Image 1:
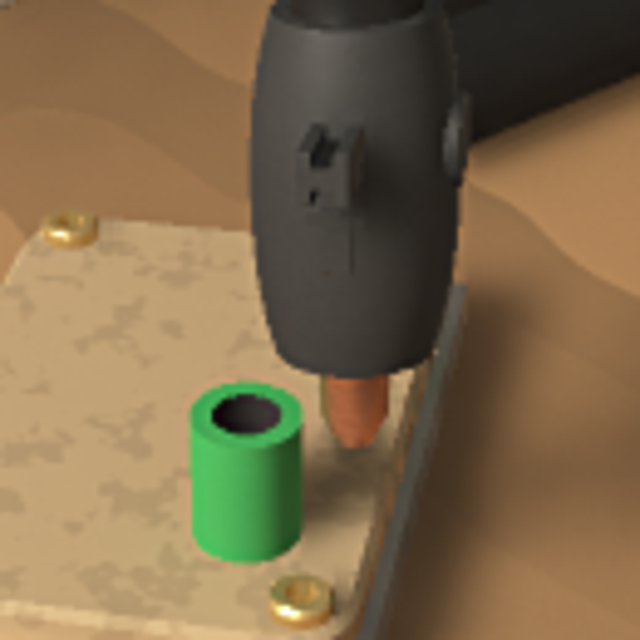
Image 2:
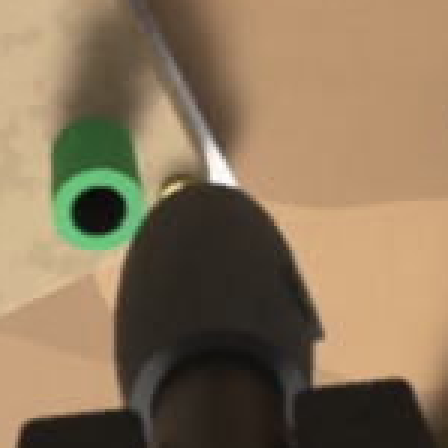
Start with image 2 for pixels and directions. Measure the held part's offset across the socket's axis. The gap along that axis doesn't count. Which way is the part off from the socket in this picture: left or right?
right

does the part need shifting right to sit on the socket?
no

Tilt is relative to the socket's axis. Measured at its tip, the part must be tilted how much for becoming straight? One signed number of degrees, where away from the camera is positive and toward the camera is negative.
-8.4°

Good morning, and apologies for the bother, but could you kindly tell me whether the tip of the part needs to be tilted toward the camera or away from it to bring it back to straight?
Toward

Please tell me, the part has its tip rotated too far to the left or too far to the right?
Too far to the right.

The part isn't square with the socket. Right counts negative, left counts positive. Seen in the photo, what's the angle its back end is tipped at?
5.5°
